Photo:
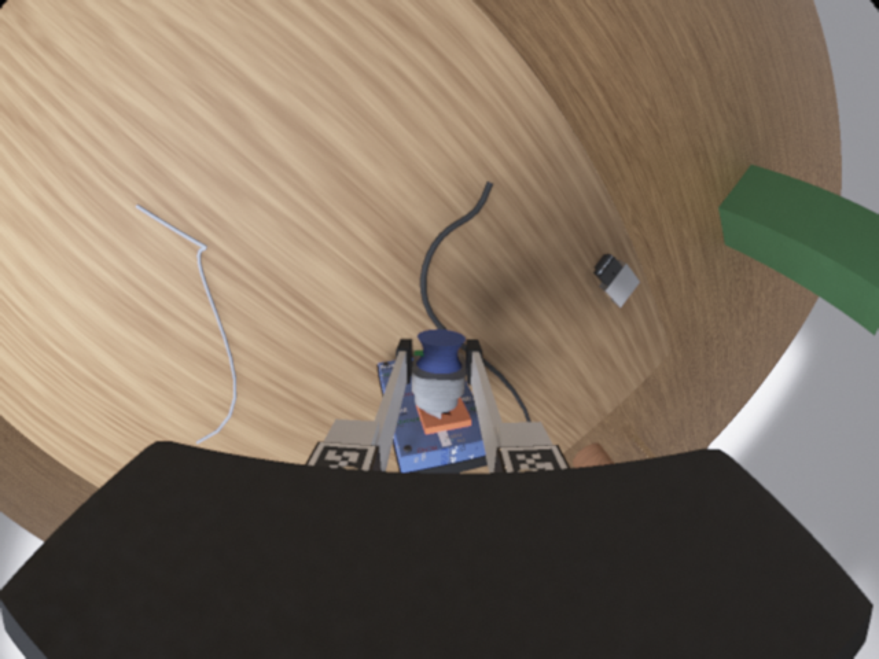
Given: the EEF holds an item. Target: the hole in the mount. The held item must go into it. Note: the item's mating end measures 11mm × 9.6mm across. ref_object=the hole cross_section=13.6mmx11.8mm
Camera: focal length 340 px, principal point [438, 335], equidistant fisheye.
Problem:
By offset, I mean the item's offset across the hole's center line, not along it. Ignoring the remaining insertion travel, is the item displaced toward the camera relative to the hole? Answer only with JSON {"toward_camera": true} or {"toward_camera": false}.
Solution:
{"toward_camera": true}
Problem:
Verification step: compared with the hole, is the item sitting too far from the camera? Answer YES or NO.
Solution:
NO
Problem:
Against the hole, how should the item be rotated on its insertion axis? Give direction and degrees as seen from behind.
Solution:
Anticlockwise 16°
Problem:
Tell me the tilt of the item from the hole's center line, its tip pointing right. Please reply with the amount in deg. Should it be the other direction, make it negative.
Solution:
-3
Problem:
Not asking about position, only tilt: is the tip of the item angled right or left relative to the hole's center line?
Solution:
left
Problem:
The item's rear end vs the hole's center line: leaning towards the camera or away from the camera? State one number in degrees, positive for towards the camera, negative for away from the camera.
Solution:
1
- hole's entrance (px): [442, 409]
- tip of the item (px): [435, 412]
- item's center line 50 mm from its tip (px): [440, 346]
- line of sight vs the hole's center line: 46°
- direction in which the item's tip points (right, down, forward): [-0.06, 0.84, 0.54]
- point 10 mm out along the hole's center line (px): [443, 397]
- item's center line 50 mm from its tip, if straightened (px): [436, 345]
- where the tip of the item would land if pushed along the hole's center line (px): [435, 413]
